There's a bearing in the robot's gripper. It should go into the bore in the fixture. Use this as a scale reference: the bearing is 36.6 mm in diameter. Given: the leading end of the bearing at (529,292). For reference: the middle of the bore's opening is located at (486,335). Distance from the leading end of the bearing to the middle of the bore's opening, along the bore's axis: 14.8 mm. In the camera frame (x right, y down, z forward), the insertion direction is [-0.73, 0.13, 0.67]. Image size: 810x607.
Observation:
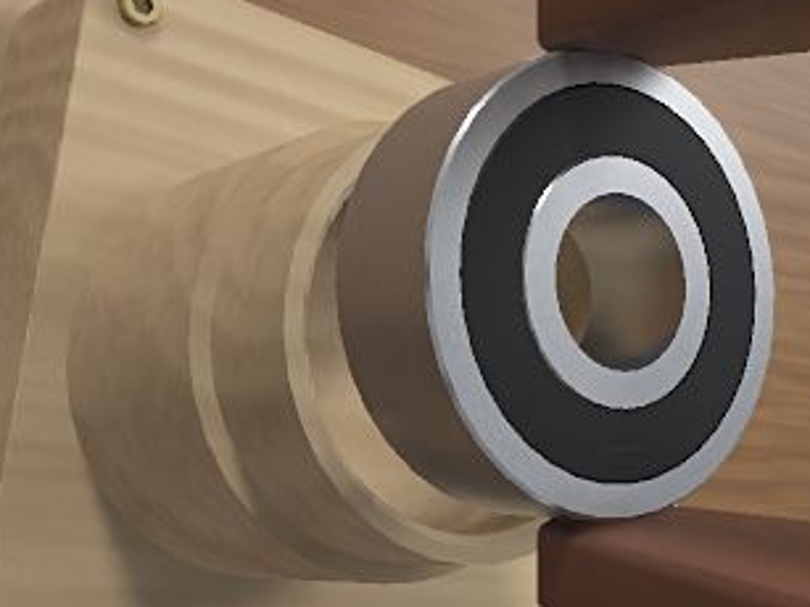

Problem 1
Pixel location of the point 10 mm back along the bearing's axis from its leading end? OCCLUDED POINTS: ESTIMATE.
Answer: (610,283)

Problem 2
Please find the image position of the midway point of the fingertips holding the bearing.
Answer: (591,285)

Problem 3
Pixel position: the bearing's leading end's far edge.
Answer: (679,269)

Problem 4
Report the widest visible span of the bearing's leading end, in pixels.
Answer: 441

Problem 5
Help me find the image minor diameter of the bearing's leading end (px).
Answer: 342

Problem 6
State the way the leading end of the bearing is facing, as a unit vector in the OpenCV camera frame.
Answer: [-0.72, 0.08, 0.69]

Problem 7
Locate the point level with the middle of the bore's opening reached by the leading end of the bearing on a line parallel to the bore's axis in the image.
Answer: (423,311)

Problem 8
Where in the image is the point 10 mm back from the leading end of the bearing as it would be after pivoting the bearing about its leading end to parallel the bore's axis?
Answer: (612,276)

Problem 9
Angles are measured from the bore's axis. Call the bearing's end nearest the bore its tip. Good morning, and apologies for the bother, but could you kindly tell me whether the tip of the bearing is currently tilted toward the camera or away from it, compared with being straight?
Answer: Away

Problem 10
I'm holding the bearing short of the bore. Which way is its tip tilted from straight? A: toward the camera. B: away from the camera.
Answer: B

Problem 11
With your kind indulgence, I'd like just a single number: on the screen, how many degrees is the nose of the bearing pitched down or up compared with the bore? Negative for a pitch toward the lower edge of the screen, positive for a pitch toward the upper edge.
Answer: +3°

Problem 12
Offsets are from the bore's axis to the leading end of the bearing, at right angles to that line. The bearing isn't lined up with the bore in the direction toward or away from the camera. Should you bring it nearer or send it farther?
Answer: Farther

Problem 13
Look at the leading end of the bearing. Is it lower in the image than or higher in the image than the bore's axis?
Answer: higher
